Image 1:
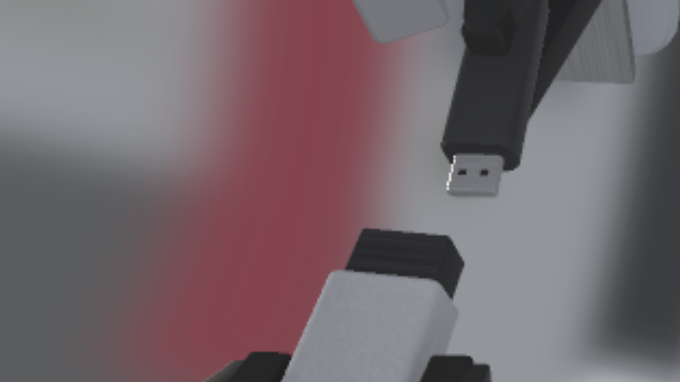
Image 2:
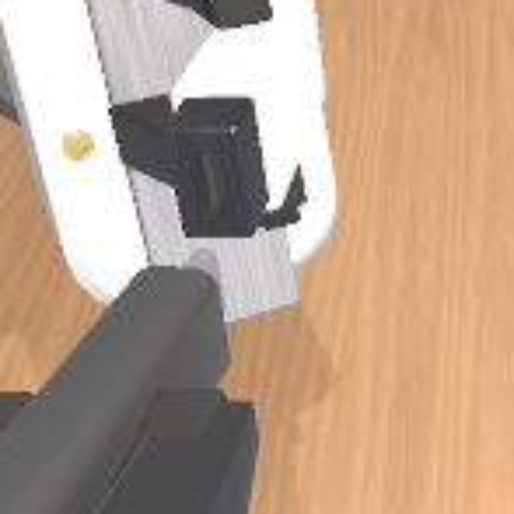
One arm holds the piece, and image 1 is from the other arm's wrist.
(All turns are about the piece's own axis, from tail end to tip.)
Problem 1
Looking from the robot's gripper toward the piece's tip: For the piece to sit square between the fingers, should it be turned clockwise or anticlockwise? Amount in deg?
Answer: 0.2° anticlockwise
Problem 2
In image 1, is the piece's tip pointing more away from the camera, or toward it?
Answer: Toward
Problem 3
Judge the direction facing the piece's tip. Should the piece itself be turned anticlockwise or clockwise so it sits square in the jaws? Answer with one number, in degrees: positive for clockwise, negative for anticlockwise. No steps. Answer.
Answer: 0.2
